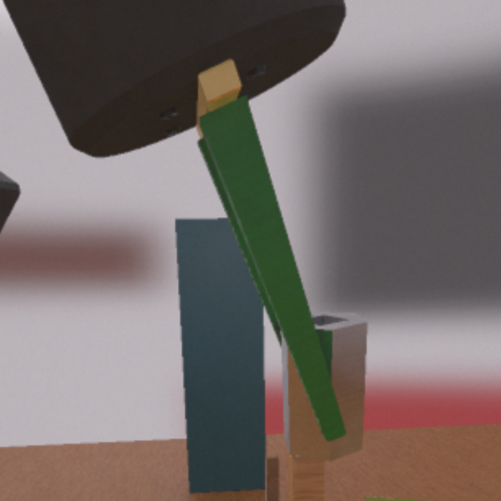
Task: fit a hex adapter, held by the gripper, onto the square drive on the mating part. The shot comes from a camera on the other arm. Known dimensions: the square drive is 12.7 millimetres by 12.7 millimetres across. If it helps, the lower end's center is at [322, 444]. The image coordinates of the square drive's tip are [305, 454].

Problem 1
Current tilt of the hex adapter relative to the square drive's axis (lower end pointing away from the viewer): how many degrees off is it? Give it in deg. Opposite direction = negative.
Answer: 11
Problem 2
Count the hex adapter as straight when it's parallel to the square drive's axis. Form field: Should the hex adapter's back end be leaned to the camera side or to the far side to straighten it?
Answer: The back end should be leaned 11° to the far side.
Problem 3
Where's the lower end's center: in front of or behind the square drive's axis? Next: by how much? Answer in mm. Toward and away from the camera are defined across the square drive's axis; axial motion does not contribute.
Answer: Unclear from this view: somewhere between 8.0 mm in front and 3.0 mm behind. I'd look again from closer, or from another side.
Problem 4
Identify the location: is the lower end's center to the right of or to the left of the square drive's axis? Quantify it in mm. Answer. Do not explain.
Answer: right, 6.3 mm
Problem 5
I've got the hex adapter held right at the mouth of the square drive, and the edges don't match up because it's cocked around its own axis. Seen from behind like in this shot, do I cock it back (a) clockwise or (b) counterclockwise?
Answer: a
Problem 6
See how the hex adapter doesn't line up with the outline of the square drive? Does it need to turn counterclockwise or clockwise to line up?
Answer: clockwise
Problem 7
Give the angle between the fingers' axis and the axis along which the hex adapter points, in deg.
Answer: 18 degrees
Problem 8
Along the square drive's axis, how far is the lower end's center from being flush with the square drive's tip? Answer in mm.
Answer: 5.8 mm
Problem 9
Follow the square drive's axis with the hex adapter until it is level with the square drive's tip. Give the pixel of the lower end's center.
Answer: [321, 458]
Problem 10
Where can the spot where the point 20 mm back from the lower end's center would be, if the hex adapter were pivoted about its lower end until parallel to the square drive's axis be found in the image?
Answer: [322, 392]
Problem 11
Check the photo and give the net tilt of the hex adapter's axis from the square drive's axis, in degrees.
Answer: 11 degrees
